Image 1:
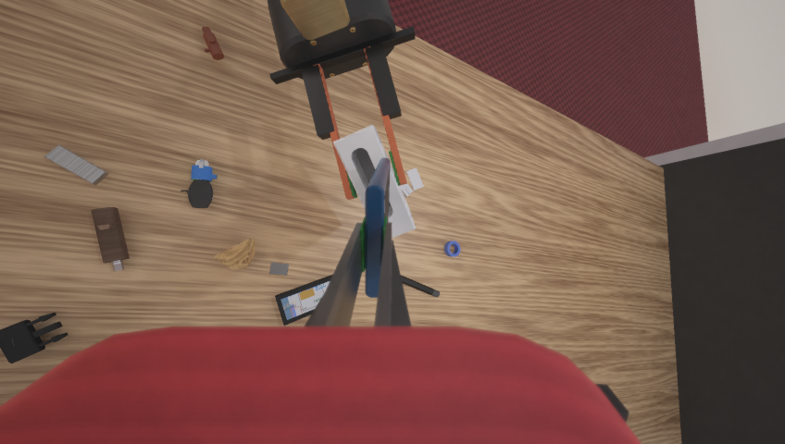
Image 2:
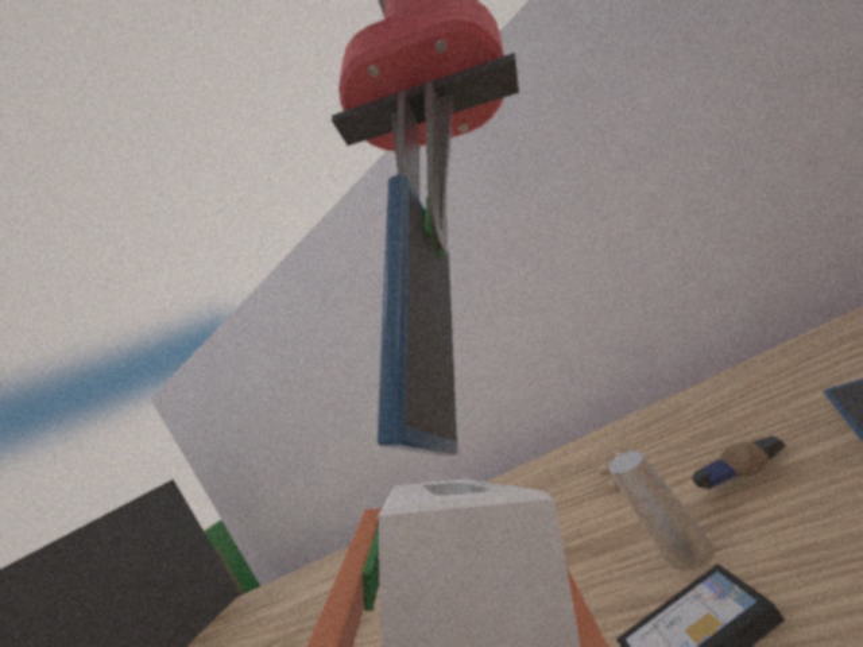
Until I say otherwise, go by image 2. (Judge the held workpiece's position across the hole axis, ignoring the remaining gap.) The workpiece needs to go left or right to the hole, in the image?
Right
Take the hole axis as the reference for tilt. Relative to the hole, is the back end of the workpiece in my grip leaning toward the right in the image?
Yes
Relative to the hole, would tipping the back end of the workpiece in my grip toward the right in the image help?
No
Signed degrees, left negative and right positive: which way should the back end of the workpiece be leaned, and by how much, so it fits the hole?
-3°
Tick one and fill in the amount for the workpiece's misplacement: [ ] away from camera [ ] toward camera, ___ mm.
Away from camera, 8 mm
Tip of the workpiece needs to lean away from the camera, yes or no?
Yes
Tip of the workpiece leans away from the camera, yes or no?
No
